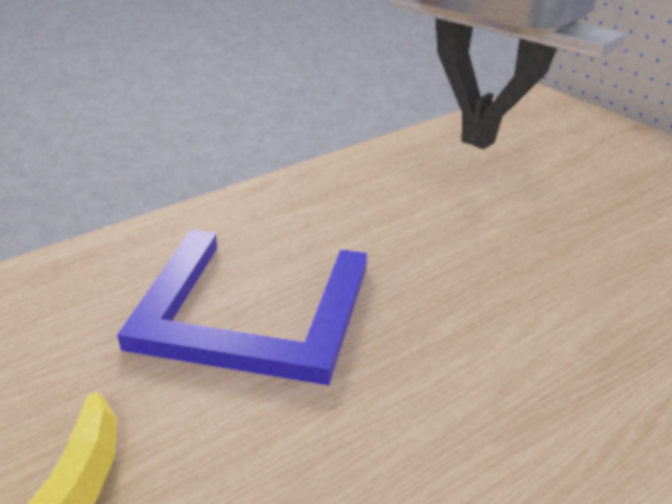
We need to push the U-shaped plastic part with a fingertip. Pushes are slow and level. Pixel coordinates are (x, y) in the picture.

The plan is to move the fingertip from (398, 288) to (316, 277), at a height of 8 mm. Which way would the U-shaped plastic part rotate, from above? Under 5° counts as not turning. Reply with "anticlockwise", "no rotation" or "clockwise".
anticlockwise
